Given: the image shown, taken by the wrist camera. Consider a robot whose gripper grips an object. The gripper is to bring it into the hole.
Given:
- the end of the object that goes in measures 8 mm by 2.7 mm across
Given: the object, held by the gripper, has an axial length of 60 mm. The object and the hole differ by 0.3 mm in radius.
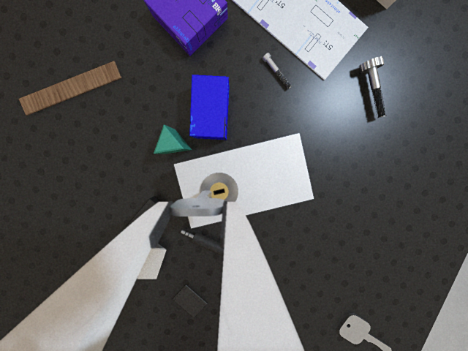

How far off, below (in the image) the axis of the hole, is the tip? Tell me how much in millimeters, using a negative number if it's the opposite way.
0.2

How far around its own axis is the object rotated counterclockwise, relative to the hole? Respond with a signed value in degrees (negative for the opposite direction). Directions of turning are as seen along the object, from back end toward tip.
-13.9

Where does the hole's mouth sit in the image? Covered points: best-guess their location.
(219, 191)

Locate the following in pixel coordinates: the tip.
(208, 192)

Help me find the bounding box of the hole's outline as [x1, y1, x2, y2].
[212, 188, 225, 195]

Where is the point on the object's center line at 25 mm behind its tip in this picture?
(204, 198)

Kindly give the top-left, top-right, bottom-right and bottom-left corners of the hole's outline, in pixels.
(212, 191), (224, 188), (225, 192), (214, 195)

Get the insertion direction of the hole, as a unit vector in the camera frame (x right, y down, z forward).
[0.00, -0.08, 1.00]

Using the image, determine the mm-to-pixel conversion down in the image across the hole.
1.3

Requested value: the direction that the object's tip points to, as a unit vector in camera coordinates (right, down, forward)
[0.00, -0.08, 1.00]

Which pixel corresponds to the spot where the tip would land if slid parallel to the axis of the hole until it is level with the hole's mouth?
(208, 192)

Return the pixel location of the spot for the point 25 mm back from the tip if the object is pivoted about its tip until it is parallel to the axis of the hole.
(204, 198)
